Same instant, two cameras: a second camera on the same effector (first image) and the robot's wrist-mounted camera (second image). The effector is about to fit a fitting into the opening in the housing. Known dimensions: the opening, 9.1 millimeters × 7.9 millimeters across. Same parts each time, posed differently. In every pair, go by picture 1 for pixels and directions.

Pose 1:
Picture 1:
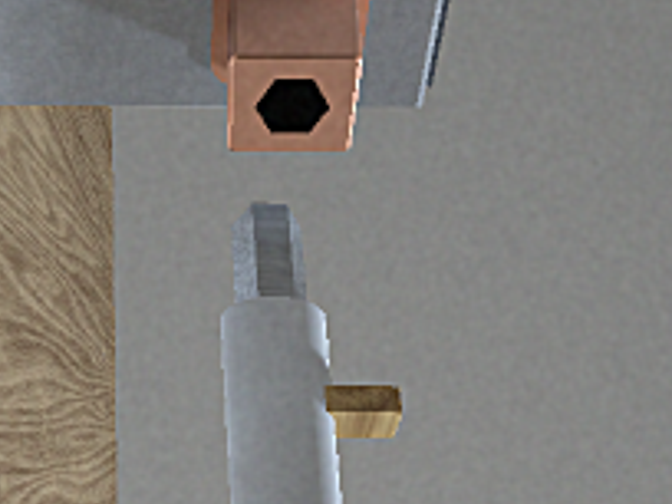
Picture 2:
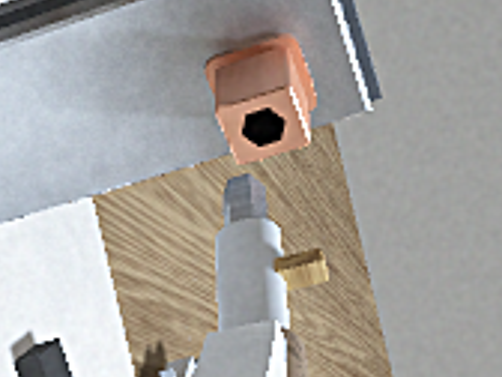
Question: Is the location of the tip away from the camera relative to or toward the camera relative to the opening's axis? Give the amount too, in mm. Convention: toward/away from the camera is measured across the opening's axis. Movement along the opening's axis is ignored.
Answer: Toward, 2.4 mm

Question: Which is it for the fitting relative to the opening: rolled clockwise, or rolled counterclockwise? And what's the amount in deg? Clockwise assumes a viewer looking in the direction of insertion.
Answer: Clockwise, 4°

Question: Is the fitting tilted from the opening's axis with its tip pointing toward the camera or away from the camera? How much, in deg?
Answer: Away, 1°
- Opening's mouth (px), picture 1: [292, 107]

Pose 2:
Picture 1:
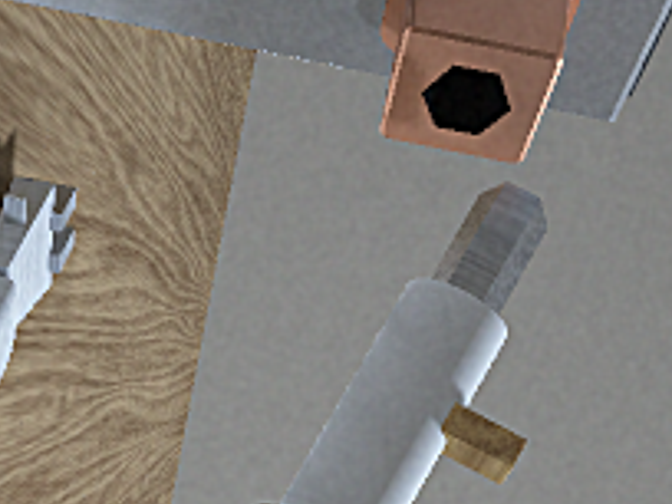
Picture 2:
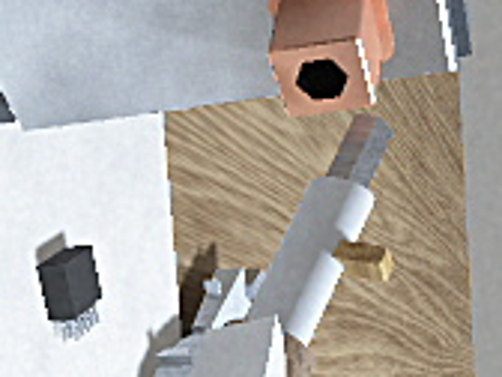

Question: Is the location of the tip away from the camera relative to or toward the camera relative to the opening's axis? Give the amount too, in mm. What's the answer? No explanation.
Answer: Away, 7.4 mm

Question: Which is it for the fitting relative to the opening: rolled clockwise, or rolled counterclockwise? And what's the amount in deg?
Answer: Clockwise, 1°

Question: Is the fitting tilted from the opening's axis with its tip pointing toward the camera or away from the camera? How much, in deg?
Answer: Toward, 4°
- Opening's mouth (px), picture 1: [466, 101]

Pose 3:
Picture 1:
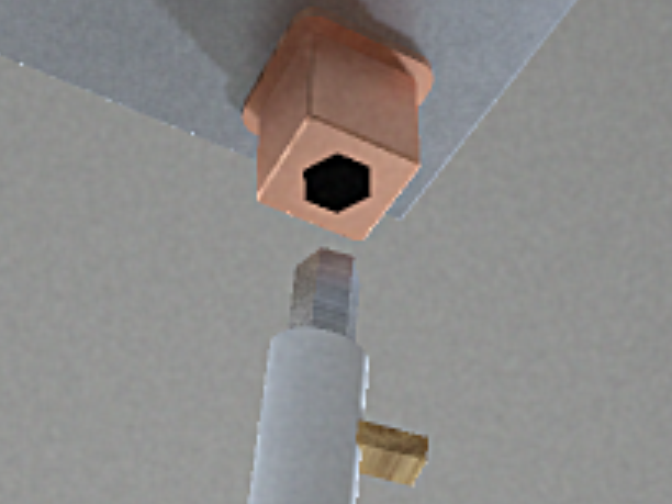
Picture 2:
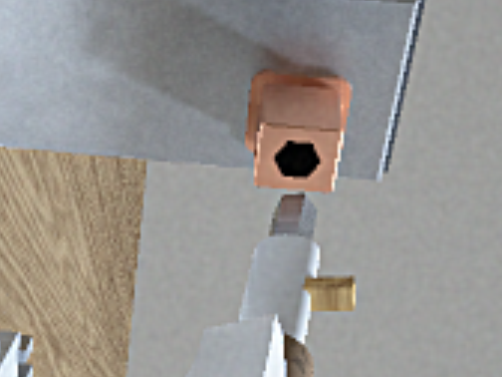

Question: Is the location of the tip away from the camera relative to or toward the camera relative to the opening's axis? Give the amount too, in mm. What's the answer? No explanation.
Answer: Away, 1.9 mm

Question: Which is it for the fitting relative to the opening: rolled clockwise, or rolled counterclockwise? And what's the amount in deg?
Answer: Counterclockwise, 13°

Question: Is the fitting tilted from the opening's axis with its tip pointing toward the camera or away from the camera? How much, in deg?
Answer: Away, 6°
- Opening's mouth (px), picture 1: [337, 183]

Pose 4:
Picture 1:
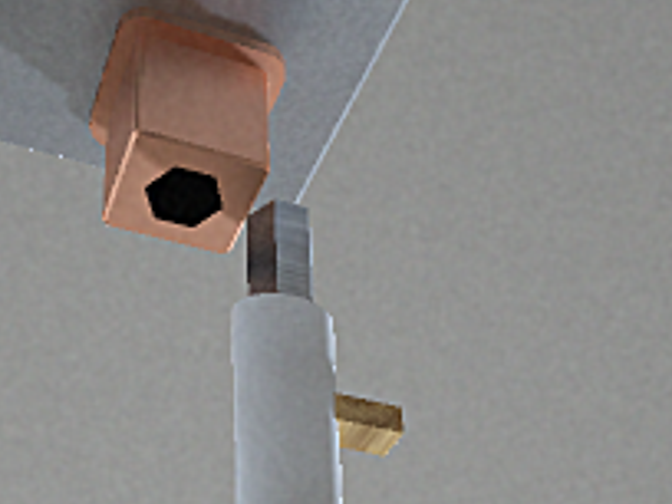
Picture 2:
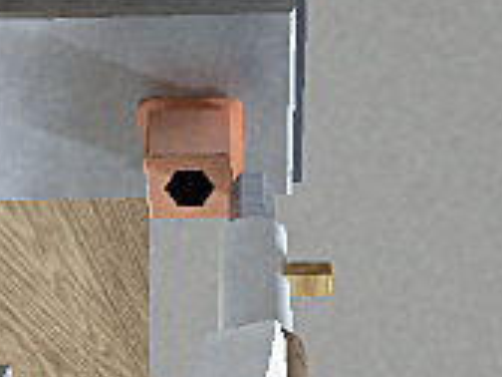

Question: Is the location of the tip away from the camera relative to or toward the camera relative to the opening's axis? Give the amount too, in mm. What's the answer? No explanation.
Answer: Away, 3.1 mm

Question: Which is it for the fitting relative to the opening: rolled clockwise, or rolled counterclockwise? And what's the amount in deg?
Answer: 0°

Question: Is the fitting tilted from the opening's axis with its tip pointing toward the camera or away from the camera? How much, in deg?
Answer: Away, 1°
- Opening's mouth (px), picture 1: [184, 197]

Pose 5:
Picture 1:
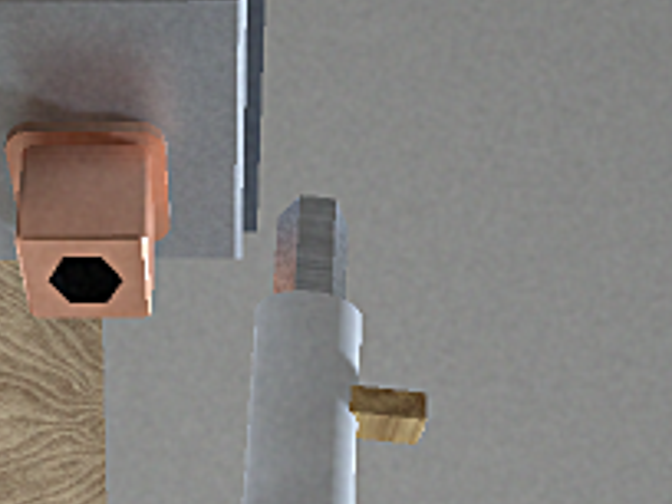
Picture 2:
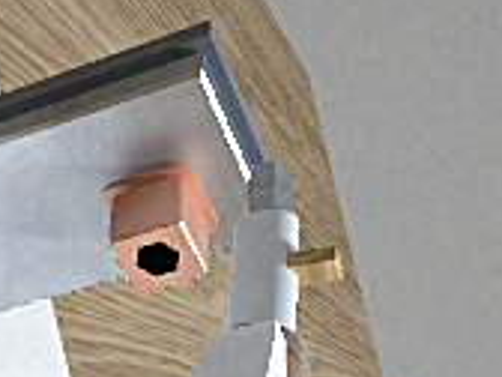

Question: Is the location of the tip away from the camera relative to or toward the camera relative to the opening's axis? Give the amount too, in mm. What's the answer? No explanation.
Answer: Toward, 12.5 mm

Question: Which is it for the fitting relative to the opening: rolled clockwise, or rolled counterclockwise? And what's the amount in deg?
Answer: Clockwise, 5°

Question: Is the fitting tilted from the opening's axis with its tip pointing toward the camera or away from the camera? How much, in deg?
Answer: 0°
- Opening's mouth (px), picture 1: [85, 280]

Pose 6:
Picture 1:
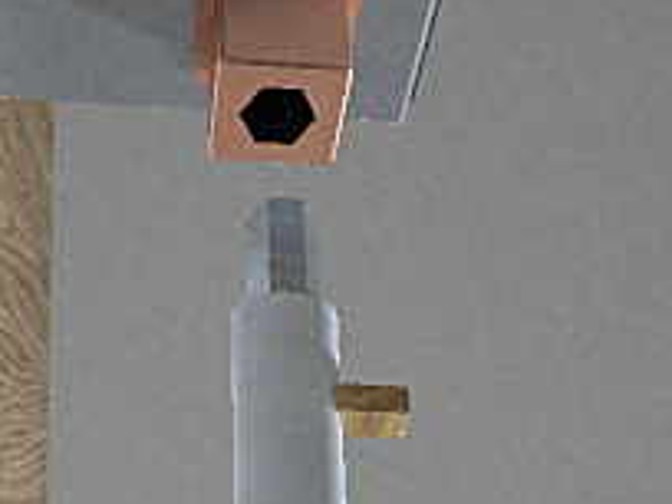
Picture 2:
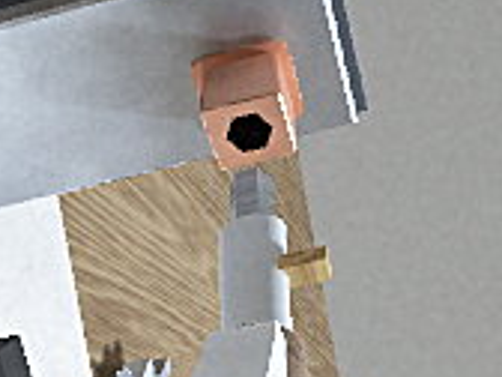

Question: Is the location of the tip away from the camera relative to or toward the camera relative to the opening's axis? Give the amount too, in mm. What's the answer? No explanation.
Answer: 0.0 mm

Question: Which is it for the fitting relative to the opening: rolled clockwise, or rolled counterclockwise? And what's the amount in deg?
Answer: 0°

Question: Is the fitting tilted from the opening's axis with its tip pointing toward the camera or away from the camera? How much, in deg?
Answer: 0°
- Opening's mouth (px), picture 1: [277, 116]
